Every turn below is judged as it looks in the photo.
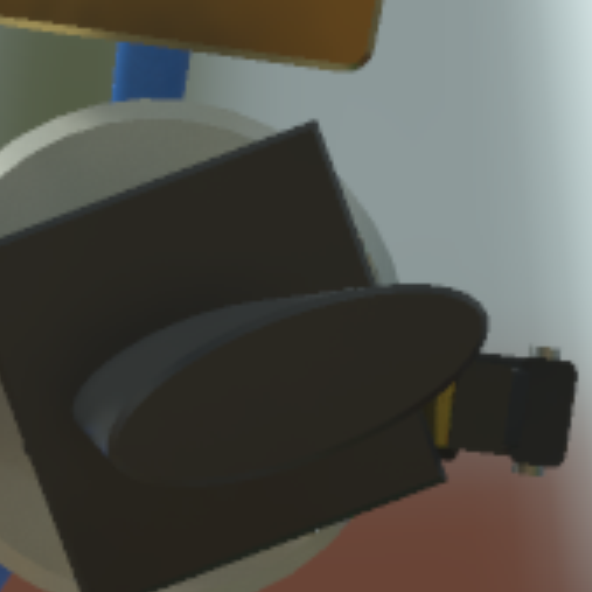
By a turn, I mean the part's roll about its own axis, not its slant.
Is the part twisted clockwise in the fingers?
No
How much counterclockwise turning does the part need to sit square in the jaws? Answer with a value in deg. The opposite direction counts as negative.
-28
